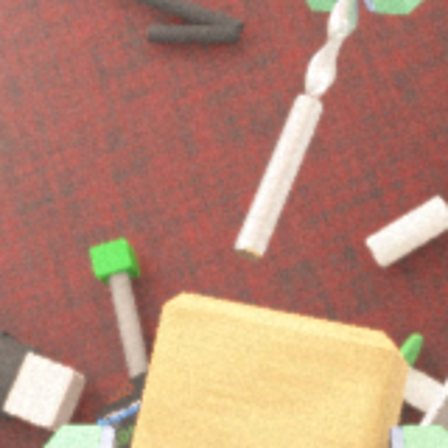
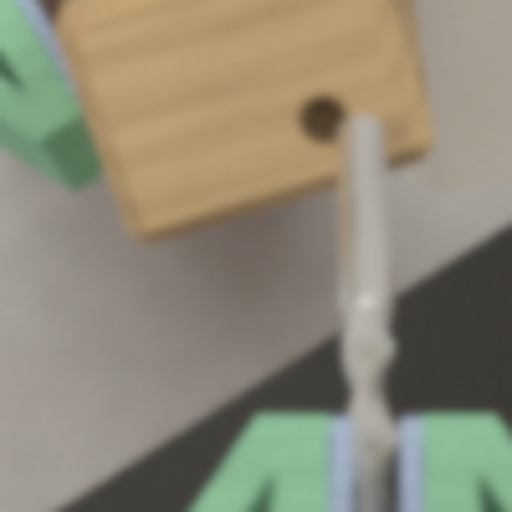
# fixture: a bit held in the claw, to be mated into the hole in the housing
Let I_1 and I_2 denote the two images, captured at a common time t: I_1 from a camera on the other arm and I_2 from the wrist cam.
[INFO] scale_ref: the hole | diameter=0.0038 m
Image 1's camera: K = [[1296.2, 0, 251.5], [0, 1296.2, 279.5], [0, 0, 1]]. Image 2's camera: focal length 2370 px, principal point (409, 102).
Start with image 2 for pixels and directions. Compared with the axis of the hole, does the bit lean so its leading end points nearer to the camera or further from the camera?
nearer

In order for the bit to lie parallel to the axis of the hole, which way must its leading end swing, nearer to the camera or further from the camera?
further

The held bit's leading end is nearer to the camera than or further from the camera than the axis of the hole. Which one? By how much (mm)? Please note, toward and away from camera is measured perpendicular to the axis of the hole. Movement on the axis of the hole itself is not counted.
1 mm nearer

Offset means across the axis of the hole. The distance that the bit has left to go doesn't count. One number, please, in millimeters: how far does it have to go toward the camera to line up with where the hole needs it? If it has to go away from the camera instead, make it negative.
-1 mm

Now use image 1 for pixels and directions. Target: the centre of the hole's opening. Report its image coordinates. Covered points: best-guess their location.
(260, 318)

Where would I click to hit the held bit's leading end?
(246, 254)

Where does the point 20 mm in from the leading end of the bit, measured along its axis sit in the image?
(303, 118)

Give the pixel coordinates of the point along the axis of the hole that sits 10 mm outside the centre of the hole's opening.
(278, 236)

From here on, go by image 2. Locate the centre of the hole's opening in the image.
(323, 123)

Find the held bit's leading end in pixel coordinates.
(360, 131)

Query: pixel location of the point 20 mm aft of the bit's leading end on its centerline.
(367, 297)

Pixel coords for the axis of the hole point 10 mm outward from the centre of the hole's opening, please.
(323, 160)

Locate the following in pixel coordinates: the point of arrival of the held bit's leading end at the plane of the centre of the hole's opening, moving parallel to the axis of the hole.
(359, 105)

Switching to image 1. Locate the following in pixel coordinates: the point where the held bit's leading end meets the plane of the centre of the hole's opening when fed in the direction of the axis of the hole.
(234, 313)
